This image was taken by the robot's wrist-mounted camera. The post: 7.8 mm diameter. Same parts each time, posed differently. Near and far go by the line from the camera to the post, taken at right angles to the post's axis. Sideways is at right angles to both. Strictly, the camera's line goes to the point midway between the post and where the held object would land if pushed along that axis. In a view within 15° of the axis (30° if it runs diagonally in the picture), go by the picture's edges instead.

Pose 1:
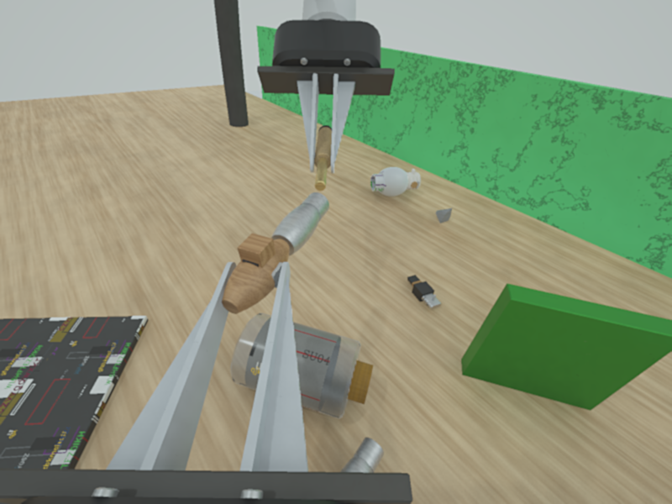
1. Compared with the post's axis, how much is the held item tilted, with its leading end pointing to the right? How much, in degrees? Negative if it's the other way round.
22

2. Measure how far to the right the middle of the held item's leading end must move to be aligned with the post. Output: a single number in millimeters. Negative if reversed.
-0.1

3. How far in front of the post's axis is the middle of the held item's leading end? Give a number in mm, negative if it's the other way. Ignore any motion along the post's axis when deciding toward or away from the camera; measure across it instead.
3.4
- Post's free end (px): [320, 186]
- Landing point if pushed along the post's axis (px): [320, 181]
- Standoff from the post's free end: 26.8 mm

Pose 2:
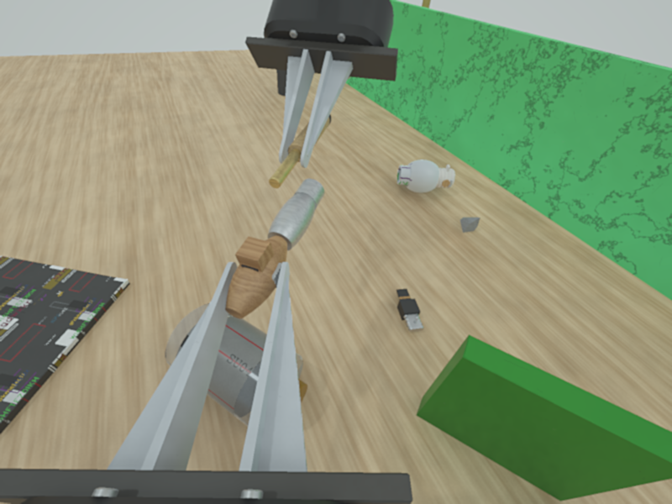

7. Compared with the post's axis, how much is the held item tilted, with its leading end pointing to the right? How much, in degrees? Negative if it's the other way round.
1

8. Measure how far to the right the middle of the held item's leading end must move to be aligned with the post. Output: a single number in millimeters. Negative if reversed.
-20.6

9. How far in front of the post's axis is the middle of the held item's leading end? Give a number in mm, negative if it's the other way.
15.4
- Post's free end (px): [274, 183]
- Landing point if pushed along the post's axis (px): [314, 187]
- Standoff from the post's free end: 1.7 mm

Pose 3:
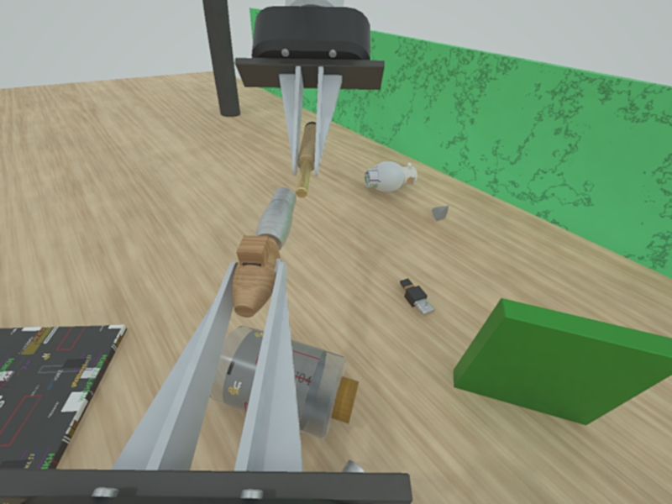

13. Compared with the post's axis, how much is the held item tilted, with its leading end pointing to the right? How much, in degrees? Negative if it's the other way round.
3

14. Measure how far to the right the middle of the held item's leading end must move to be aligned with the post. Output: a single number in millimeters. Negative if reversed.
9.3
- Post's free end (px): [301, 193]
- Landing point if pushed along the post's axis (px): [286, 192]
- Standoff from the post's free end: 5.4 mm

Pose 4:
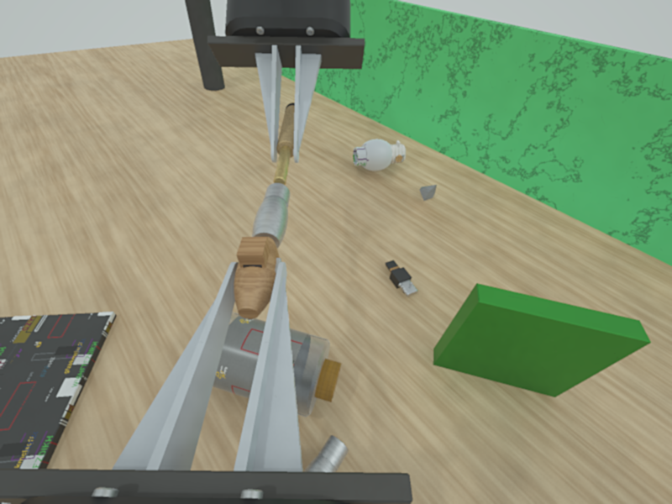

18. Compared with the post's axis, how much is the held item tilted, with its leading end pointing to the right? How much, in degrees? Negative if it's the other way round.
2

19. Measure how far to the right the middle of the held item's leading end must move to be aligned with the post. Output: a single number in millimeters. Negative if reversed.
-0.5

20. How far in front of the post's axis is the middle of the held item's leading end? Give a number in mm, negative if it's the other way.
-1.3
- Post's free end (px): [279, 182]
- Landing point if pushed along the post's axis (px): [280, 184]
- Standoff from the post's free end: 8.9 mm

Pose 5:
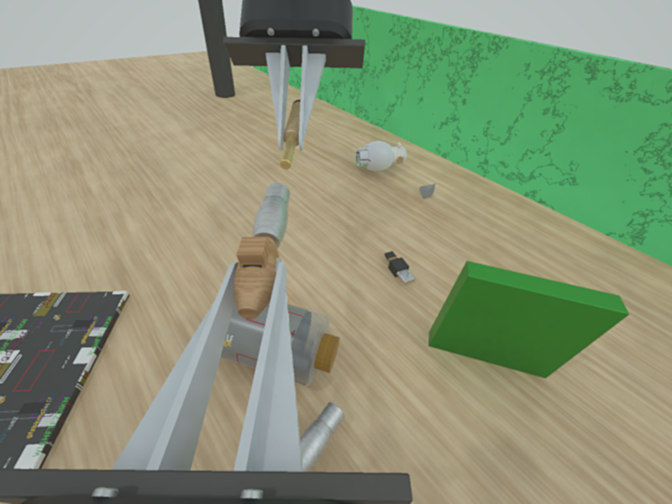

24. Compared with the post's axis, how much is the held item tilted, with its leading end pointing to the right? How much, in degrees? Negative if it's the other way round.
0

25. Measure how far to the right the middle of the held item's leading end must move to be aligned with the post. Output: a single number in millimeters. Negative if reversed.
0.0

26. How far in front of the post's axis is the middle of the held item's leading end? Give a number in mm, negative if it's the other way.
0.0
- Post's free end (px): [285, 165]
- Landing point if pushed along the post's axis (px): [285, 165]
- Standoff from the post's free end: 33.3 mm

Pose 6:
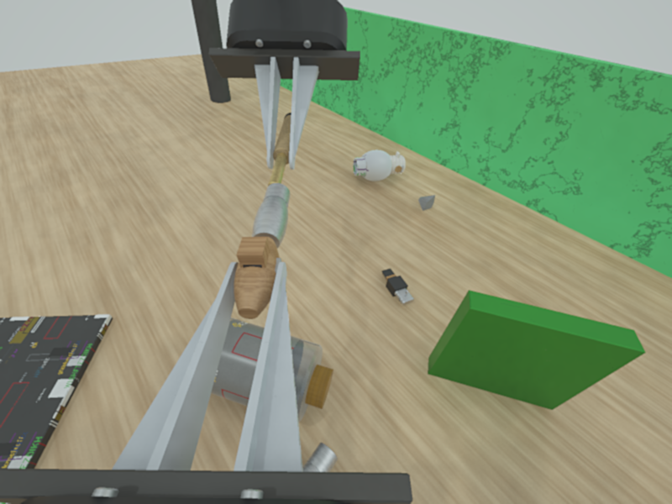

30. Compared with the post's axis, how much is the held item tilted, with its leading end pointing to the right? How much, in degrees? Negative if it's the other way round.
0

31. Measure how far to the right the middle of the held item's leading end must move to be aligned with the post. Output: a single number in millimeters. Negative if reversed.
-3.5

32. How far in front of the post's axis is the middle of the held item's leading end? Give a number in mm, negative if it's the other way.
4.2
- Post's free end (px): [273, 187]
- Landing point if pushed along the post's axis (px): [280, 184]
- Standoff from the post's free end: 9.8 mm

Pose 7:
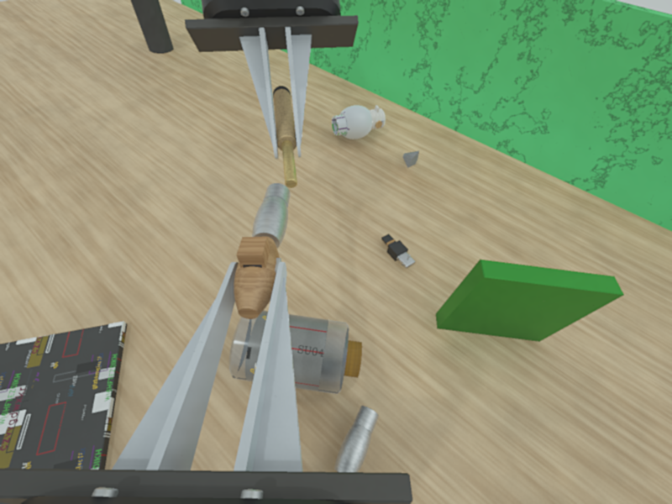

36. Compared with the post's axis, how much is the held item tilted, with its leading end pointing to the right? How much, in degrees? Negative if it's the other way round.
10

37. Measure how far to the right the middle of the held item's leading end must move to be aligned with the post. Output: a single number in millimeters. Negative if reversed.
8.3

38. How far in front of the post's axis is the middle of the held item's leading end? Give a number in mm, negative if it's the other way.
-1.0
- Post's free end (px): [291, 184]
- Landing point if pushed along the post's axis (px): [277, 186]
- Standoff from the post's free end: 6.0 mm

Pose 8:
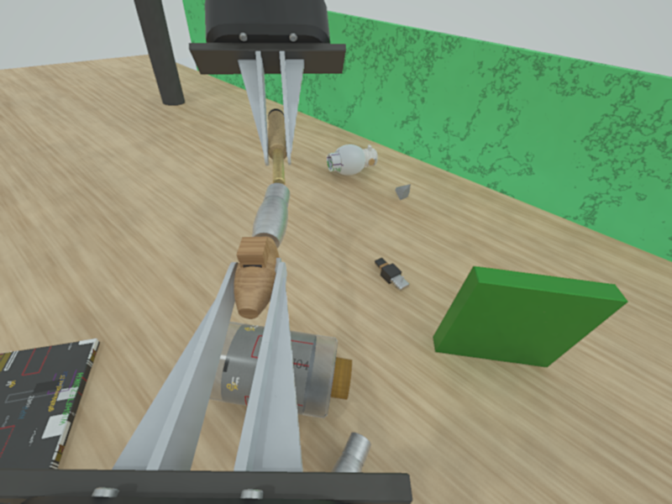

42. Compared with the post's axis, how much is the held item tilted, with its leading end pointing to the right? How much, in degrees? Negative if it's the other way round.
9

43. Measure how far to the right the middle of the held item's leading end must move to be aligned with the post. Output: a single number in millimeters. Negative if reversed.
0.6

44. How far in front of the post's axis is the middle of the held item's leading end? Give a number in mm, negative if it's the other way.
-1.3
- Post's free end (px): [279, 183]
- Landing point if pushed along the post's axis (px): [278, 185]
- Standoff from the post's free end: 8.6 mm
